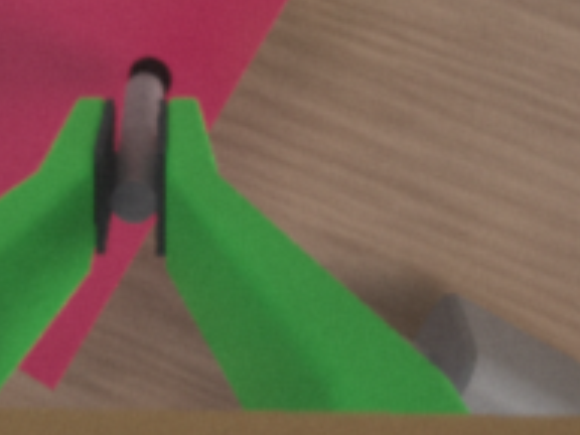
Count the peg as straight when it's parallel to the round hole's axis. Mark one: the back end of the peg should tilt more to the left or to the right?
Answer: left
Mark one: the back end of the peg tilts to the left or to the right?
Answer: right
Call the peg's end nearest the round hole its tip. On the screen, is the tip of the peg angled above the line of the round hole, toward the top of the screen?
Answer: Yes
